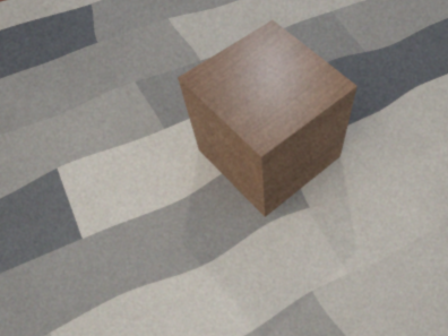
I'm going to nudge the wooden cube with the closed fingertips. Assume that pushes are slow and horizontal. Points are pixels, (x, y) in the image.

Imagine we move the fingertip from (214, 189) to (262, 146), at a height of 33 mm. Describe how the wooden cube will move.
It slides, and turns counterclockwise by about 15° (seen from above).
